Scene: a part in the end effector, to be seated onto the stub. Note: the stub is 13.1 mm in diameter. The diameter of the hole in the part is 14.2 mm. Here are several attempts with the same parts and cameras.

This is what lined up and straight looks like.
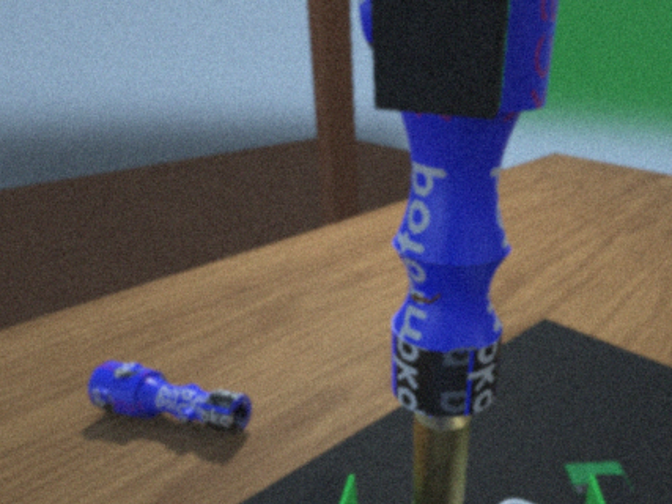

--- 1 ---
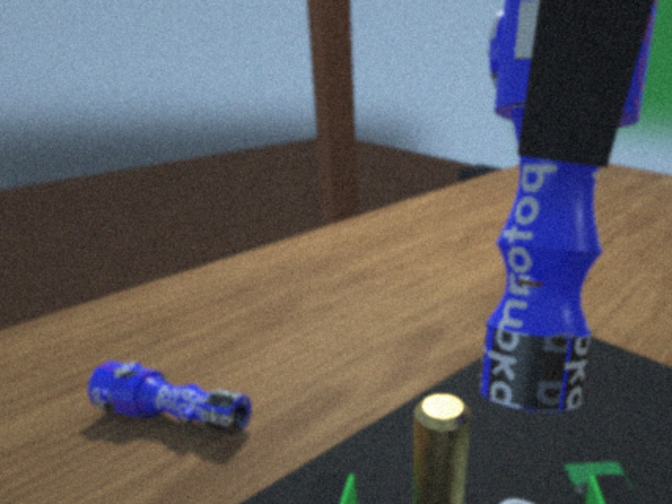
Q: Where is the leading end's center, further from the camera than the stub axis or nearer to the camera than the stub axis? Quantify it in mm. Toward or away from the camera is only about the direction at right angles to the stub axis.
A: Further, 3.1 mm
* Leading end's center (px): [530, 395]
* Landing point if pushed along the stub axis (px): [528, 407]
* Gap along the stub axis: 3.6 mm

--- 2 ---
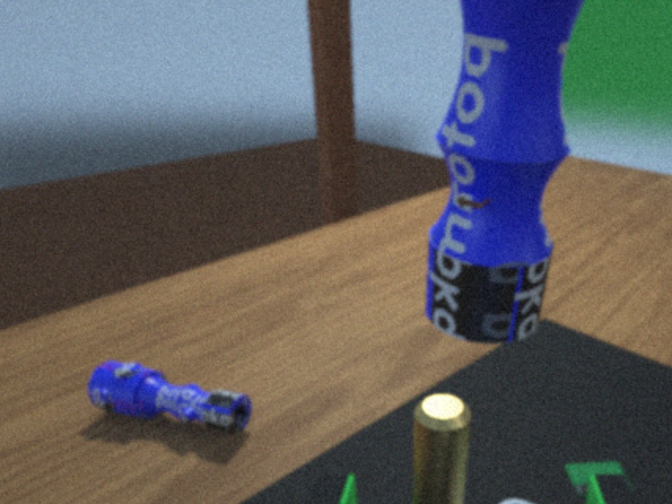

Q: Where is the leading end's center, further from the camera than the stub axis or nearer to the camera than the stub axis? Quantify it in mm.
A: Nearer, 1.1 mm
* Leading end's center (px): [482, 312]
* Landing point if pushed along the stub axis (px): [473, 411]
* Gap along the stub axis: 25.2 mm

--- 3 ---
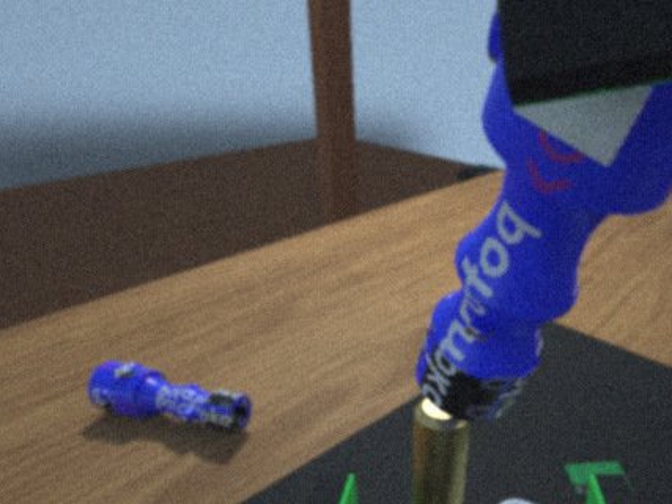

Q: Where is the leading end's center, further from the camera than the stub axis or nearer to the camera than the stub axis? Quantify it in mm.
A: Nearer, 0.2 mm
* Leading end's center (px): [466, 376]
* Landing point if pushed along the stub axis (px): [464, 408]
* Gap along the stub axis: 8.6 mm

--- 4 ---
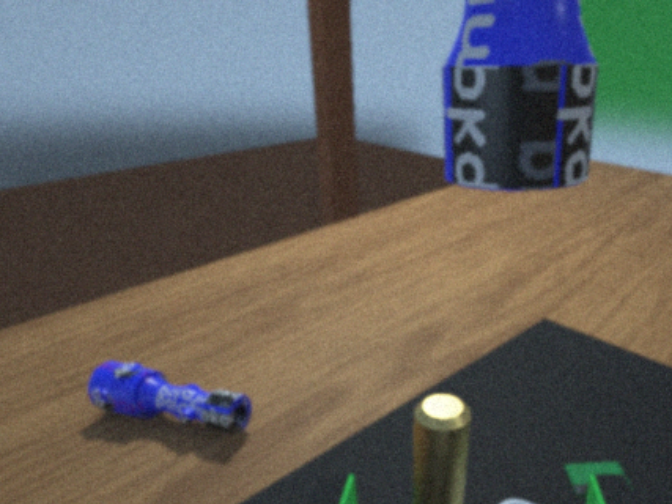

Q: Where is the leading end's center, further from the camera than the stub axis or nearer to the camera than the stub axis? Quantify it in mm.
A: Nearer, 9.2 mm
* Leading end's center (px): [515, 177]
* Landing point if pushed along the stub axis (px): [487, 434]
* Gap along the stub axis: 54.1 mm

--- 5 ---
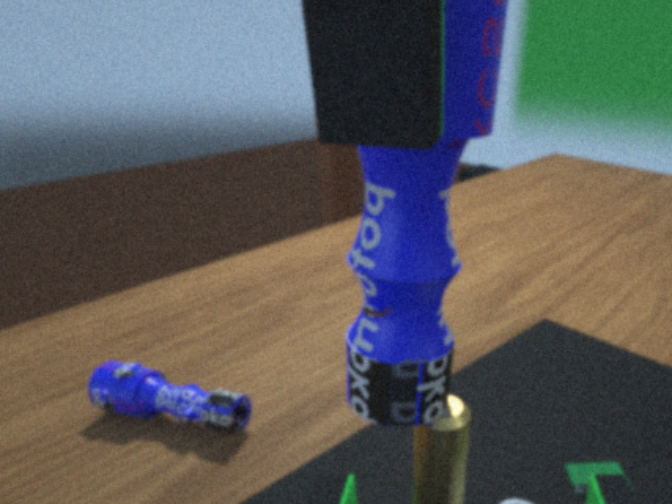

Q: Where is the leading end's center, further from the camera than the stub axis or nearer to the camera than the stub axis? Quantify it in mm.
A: Further, 2.3 mm
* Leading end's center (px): [398, 397]
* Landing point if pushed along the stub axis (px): [398, 399]
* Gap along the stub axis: 0.6 mm
